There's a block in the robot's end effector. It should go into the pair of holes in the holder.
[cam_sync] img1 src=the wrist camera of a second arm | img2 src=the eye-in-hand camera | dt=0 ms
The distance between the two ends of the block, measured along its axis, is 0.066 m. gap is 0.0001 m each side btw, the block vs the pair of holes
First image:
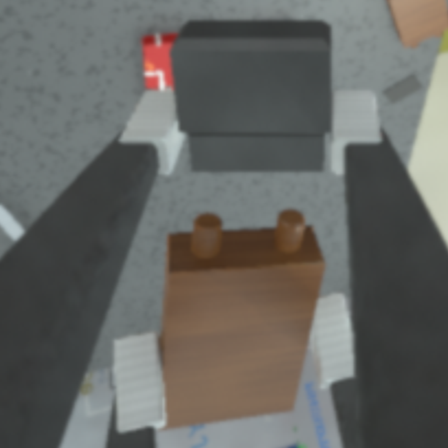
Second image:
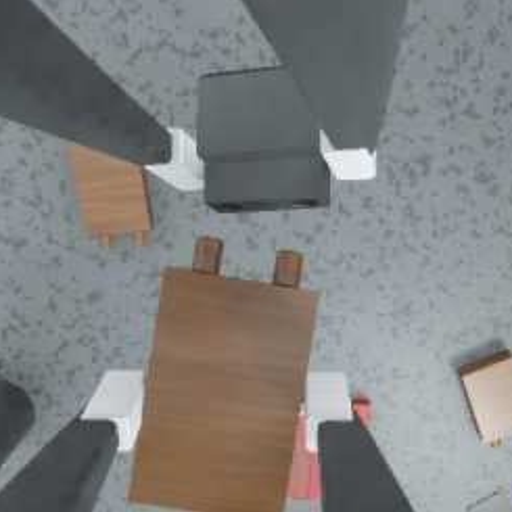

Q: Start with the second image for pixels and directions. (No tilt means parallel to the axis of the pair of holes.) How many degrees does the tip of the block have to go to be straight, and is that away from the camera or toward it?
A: 3°, away from the camera
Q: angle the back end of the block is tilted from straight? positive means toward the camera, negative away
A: -3°
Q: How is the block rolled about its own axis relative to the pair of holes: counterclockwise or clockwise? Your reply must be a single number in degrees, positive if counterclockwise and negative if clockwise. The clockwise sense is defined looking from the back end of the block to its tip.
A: -15
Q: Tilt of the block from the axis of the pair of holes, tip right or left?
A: Right
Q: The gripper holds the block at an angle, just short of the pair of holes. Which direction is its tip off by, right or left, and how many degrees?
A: Right, 9 degrees
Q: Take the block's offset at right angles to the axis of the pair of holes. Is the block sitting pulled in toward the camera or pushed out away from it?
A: Pulled in toward the camera, 7 mm.
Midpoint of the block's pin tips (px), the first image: (251, 218)
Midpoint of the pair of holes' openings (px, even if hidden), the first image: (260, 158)
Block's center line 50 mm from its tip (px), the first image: (230, 360)
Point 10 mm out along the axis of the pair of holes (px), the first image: (261, 192)
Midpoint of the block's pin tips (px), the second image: (250, 245)
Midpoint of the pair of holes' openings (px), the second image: (267, 205)
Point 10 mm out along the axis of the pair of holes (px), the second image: (267, 244)
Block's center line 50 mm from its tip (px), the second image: (218, 444)
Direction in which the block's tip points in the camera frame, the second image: [0.16, -0.99, -0.02]
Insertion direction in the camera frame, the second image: [0.01, -1.00, 0.02]
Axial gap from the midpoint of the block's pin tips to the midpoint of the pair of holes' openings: 1.2 cm
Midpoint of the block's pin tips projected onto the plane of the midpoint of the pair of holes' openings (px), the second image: (251, 198)
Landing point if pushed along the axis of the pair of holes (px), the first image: (248, 178)
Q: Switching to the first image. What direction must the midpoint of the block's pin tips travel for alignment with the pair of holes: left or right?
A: Right
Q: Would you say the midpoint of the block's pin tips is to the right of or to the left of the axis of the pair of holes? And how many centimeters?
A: Left, 0.3 cm
